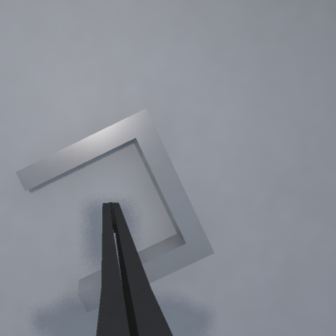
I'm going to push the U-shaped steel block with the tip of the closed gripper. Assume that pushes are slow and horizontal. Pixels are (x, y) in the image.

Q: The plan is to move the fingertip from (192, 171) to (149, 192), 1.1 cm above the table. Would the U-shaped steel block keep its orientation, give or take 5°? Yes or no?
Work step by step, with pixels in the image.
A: In the image, it goes mostly left.
The center of mass is at (129, 201).
The push's line passes through the center of mass.
Pushing left, through the center of mass, slides it with almost no turn.
Answer: Yes
